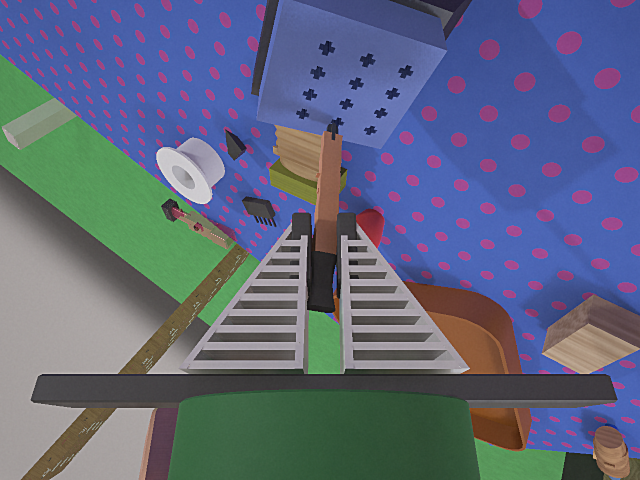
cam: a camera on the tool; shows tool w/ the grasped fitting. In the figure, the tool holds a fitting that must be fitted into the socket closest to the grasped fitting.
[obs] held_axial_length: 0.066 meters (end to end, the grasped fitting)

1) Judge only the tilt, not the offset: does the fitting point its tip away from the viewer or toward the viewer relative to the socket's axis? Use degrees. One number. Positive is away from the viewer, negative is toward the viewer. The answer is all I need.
2

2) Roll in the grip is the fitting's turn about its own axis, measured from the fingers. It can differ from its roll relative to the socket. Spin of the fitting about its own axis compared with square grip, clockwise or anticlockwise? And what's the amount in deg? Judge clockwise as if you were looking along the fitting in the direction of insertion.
Can't tell exactly from this view: somewhere between 32° clockwise and 4° clockwise. I'd look again from closer, or from another side.

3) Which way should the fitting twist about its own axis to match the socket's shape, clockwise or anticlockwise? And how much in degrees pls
Hard to tell from this view: probably between 11° clockwise and 17° anticlockwise. I'd look again from closer, or from another side.

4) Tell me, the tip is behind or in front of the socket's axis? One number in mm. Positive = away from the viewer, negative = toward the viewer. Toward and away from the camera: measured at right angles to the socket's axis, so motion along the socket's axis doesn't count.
-0.1

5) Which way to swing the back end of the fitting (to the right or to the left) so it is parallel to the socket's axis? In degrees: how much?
3° right

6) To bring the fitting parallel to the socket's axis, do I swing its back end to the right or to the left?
Right
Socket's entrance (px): (337, 122)
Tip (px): (332, 125)
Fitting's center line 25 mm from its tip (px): (328, 183)
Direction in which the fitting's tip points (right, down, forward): [0.06, -0.88, 0.48]
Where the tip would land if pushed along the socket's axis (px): (332, 122)
